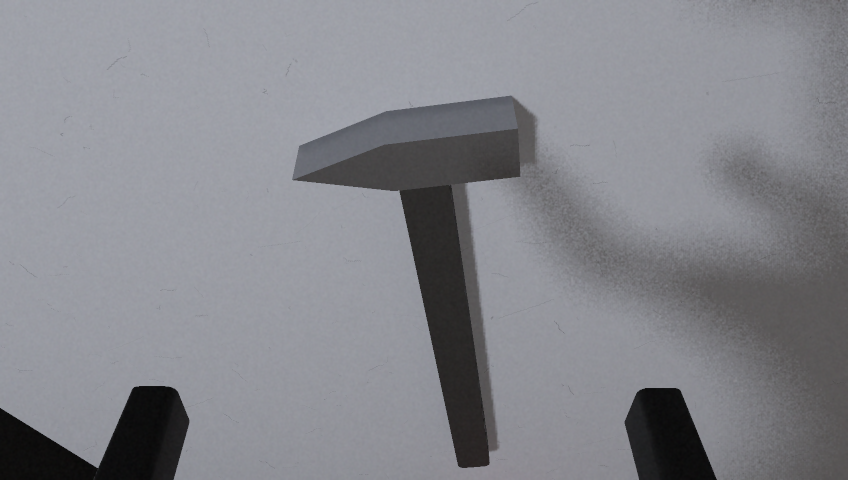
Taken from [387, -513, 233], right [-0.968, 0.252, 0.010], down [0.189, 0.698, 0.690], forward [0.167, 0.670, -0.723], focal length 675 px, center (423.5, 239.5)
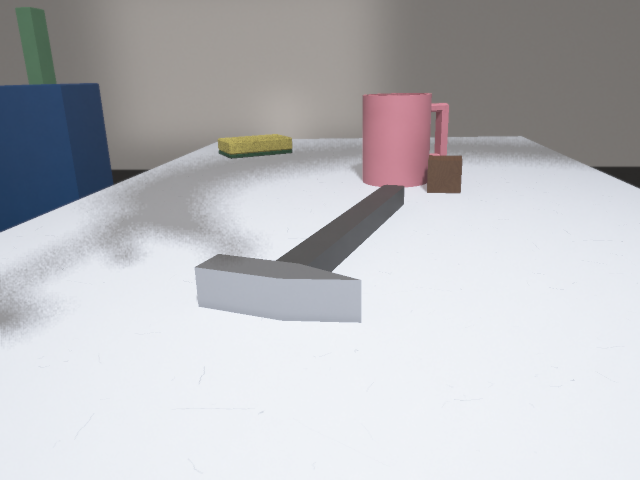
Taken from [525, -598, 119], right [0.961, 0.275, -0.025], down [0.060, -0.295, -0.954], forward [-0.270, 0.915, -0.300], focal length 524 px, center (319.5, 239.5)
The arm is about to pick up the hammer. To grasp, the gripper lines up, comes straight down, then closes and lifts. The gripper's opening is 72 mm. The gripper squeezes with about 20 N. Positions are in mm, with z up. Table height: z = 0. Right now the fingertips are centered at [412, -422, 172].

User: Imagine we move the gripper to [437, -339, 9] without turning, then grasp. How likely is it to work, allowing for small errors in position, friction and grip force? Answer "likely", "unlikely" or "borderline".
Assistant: likely
